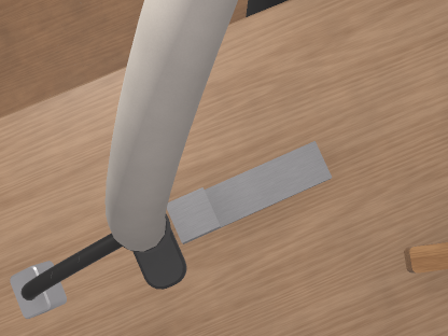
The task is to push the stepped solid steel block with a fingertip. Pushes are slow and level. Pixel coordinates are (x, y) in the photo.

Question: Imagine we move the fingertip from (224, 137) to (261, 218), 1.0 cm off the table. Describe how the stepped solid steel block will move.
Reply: It slides, and turns clockwise by about 45° (seen from above).
